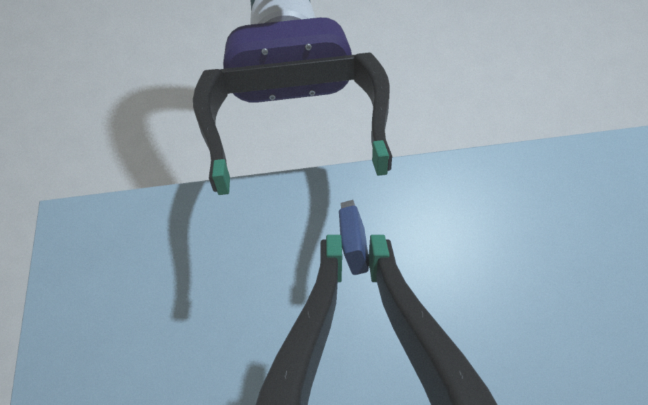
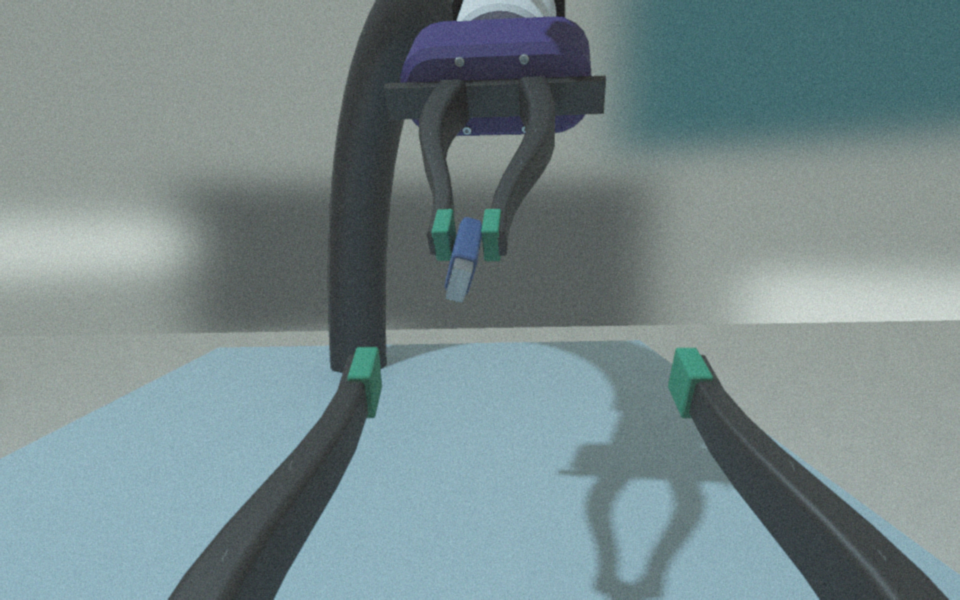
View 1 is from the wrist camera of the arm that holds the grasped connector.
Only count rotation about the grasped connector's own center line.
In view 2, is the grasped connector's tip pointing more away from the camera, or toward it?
Toward

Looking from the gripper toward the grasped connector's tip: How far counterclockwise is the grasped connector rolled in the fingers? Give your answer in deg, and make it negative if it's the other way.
18

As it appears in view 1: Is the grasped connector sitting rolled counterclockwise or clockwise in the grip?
Counterclockwise
